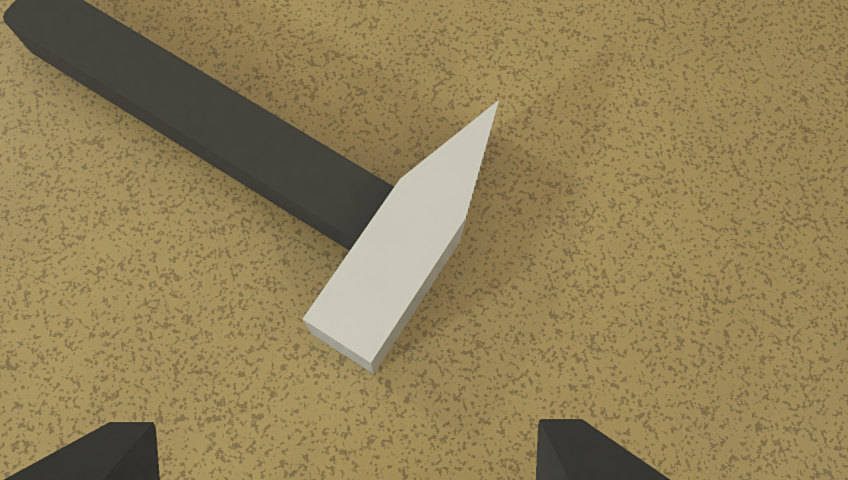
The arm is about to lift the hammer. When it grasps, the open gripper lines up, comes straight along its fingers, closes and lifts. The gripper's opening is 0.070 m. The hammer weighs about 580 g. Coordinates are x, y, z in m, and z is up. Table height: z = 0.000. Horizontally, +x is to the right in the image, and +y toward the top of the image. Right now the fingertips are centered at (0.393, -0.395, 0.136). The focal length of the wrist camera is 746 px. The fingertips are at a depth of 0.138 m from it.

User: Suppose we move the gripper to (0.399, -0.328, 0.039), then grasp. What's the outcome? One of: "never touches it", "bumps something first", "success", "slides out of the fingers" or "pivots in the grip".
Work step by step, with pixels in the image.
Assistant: Open fingertips: (285, 259) and (493, 259)
Their height above the table: 0.039 m
Way in: clear.
Between the pads: nothing. They close 0.009 m short of it.
Answer: never touches it
